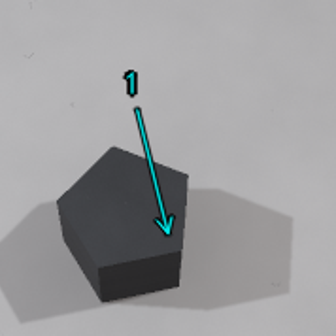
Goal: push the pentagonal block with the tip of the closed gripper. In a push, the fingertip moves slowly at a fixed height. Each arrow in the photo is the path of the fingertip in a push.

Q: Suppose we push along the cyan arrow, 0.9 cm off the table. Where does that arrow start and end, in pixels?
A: From (137, 109) to (168, 233)

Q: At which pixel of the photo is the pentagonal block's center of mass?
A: (128, 227)

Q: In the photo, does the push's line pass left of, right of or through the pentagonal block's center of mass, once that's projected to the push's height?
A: Right of it

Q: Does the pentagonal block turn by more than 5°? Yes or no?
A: Yes
